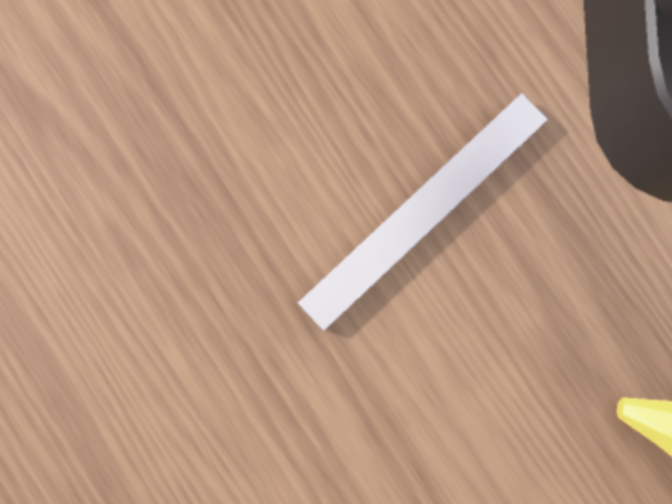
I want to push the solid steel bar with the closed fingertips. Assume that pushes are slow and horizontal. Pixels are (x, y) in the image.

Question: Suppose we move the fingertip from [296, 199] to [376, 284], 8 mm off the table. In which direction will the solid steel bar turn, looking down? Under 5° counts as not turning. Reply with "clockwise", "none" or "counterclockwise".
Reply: counterclockwise
